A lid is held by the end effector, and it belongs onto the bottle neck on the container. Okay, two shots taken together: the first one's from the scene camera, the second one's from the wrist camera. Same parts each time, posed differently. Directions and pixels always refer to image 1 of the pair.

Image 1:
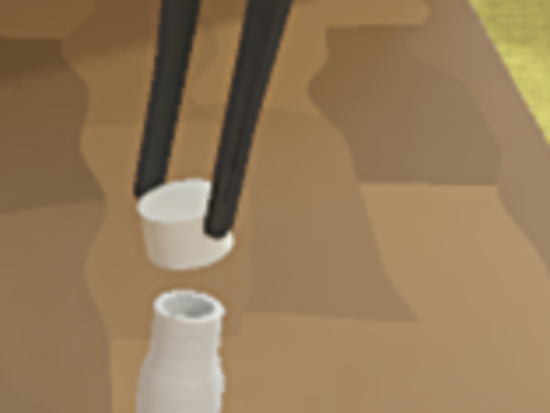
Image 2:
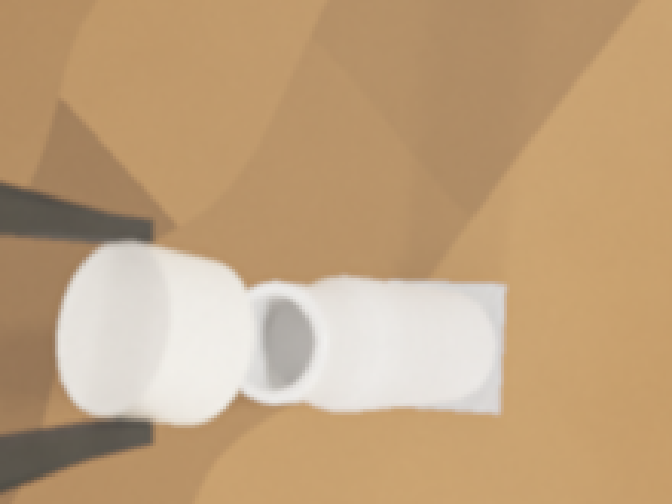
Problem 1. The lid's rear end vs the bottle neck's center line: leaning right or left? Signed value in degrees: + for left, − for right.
14
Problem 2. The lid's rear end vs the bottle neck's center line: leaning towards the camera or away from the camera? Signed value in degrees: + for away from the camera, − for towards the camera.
-6
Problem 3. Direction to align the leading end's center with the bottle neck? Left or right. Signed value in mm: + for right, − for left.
1.2
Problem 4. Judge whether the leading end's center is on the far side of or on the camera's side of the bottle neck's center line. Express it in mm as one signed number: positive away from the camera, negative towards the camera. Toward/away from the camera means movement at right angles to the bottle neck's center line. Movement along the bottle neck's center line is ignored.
-1.3

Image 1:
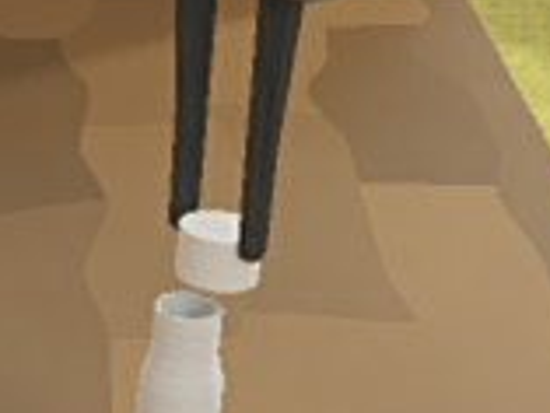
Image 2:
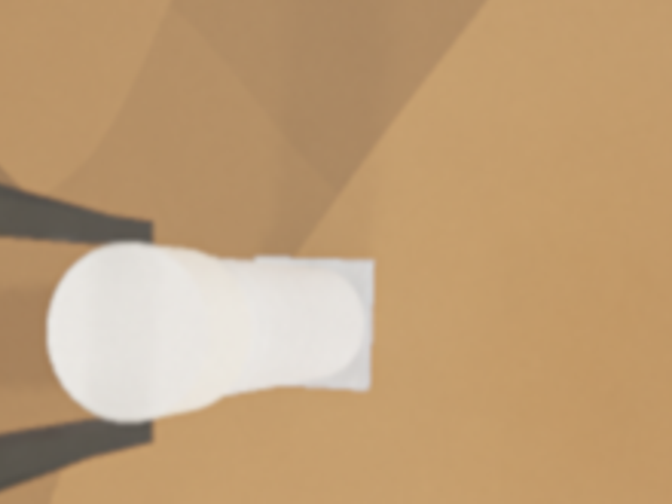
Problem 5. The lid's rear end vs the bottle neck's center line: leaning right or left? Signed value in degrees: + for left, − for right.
-1
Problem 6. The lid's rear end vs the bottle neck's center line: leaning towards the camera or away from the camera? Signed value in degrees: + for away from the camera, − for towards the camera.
2
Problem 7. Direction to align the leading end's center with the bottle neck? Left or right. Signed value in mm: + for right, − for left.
-6.5
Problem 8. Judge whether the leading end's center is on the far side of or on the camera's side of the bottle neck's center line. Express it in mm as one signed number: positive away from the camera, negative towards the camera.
7.6
